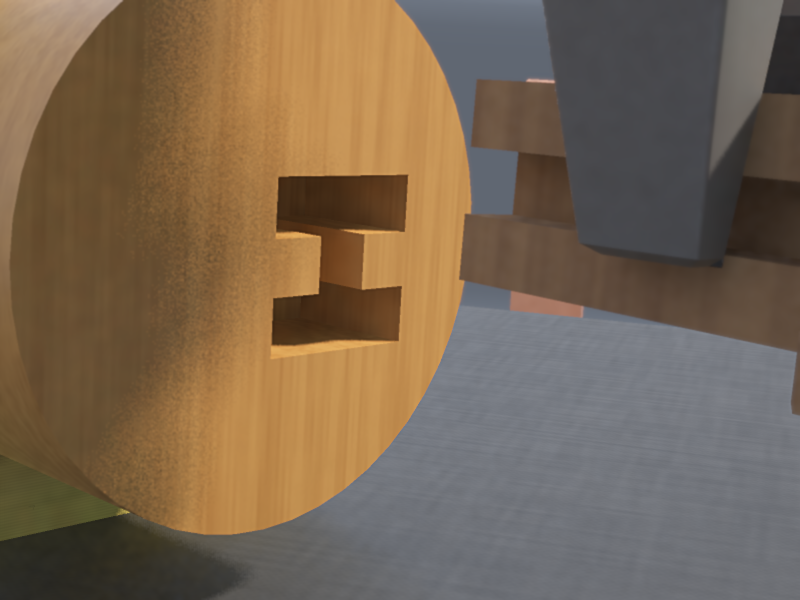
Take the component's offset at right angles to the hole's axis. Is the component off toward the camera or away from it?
away

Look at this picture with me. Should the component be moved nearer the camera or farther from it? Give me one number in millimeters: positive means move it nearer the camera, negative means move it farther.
+6.1 mm

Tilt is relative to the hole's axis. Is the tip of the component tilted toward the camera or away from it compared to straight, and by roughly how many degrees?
Away from the camera, 6°

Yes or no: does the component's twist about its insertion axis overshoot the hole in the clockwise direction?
Yes

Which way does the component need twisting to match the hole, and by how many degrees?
Counterclockwise, 2°

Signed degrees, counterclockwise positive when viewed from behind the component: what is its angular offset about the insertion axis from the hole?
-2

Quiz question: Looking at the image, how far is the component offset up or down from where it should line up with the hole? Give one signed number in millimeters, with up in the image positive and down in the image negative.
+17.8 mm

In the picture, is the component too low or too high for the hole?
It's too high in the picture.
